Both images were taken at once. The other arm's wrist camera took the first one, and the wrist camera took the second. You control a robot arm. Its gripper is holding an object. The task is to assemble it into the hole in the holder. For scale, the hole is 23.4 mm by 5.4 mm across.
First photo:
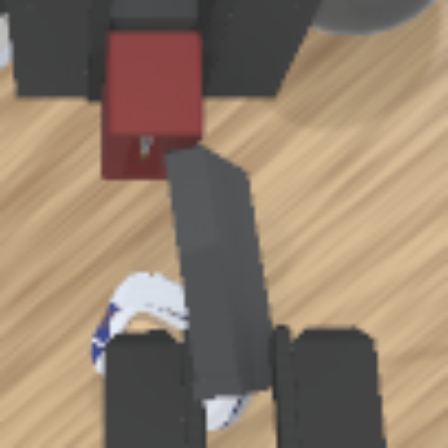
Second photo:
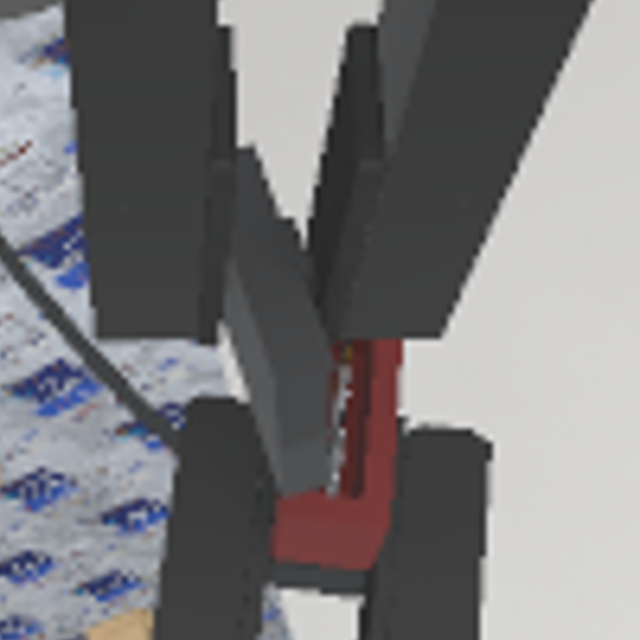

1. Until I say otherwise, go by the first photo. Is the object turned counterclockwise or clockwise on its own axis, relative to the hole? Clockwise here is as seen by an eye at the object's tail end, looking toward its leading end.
counterclockwise
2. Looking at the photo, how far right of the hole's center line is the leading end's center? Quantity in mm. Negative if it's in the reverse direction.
8.0
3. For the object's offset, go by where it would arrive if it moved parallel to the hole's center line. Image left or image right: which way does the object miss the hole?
Image right
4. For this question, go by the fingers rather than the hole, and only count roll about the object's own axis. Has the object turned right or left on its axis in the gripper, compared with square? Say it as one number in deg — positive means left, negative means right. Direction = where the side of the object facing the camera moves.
14.2
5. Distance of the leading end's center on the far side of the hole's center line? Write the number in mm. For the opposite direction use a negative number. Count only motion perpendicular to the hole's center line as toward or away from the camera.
-1.0
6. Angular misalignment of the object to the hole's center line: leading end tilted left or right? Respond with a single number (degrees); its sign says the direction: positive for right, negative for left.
-6.3
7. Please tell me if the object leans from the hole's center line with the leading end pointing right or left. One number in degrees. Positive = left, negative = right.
6.3
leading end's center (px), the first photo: [208, 161]
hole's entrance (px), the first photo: [147, 158]
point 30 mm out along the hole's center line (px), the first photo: [152, 395]
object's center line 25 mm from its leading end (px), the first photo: [238, 358]
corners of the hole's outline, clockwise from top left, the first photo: [132, 139], [177, 139], [160, 175], [122, 175]
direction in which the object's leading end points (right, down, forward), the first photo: [-0.11, -0.96, 0.26]
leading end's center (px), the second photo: [272, 398]
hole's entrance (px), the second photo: [345, 396]
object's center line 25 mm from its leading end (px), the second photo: [264, 278]
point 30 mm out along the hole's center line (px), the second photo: [386, 249]
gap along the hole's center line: 0.8 mm
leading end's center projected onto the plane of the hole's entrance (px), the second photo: [271, 401]
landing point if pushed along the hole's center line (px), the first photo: [208, 155]
